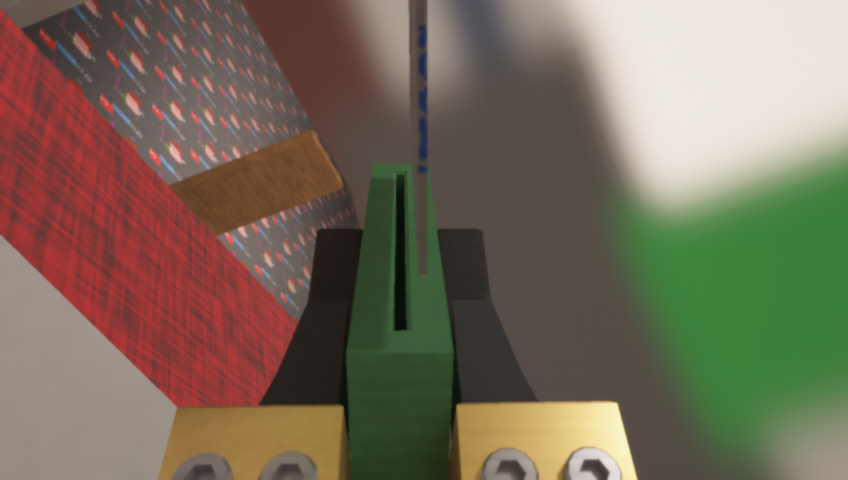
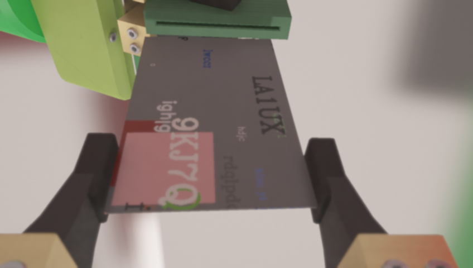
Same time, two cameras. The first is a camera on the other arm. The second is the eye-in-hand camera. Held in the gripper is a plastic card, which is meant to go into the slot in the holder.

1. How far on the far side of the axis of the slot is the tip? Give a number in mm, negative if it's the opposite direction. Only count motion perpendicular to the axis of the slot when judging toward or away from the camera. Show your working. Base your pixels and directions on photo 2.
Photo 2: tip at (209, 38), slot at (218, 25)
Photo 1: tip at (416, 193), slot at (400, 228)
Let g be the gap along the axis, d the offset away from photo 2's camera, and s the offset to the right in photo 2
s ≈ -3.9 mm
In photo 2 it looks 5.3 mm out along the axis: 0.47 g + 0.88 d + 0.02 s = 5.3
In photo 1 it looks 4.9 mm out along the axis: 0.92 g - 0.01 d + 0.39 s = 4.9
Solving: g = 7.0 mm, d = 2.4 mm
Final answer: 2.4
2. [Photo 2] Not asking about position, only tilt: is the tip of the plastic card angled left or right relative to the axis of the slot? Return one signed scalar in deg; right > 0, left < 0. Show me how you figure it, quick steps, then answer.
Tip at (209, 38)
50 mm back along its center line: (211, 115)
If it were straight, that would be at (205, 117)
The difference has a component of 6.2 px right
At about 3.06 px/mm, that's 6.2 / 3.06 = 2.0 mm
Its back end leans asin(2.0 / 50) = 2° that way, so its tip points left
Final answer: -2
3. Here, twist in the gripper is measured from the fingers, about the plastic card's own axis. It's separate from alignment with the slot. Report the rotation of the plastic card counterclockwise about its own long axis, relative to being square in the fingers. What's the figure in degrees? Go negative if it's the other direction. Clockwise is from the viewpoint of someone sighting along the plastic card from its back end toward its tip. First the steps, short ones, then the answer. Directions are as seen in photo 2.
Across its tip, its midline runs from (148, 37) to (267, 39)
Square in the fingers, that would run from (148, 37) to (267, 39)
So it's rolled about 0°
Final answer: 0
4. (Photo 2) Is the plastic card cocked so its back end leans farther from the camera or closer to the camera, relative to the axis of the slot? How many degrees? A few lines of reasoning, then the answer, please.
Tip at (209, 38)
50 mm back along its center line: (211, 115)
If it were straight, that would be at (205, 117)
The difference has a component of 2.1 px closer to the camera
At about 2.23 px/mm, that's 2.1 / 2.23 = 0.9 mm
Its back end leans asin(0.9 / 50) = 1° that way, so its tip points farther from the camera
Final answer: closer, 1°
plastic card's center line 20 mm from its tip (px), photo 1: (415, 41)
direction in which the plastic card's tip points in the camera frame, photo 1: [0.00, 0.93, 0.37]
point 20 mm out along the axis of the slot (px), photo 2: (218, 50)
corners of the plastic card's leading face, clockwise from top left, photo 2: (148, 36), (267, 38), (267, 40), (148, 38)
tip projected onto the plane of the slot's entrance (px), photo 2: (209, 30)
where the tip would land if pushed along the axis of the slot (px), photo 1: (415, 239)
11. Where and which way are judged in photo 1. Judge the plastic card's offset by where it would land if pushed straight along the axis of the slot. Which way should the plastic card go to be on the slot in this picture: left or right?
left
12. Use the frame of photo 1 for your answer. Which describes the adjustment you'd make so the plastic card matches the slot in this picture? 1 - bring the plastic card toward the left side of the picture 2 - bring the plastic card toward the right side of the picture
1
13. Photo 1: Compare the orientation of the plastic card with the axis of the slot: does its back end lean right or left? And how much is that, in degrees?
left, 1°
